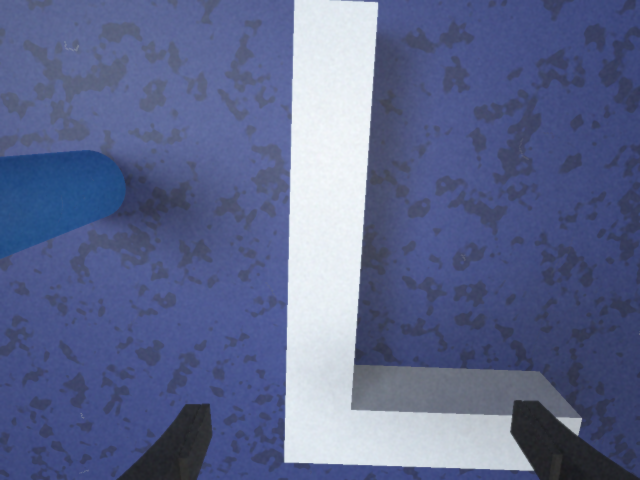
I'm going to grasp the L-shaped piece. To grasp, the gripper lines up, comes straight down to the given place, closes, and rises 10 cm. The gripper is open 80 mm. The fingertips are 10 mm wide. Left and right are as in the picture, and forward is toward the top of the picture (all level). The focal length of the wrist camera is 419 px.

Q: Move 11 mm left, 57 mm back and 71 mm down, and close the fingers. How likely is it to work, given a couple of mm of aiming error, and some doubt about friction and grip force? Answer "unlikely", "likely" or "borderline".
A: unlikely
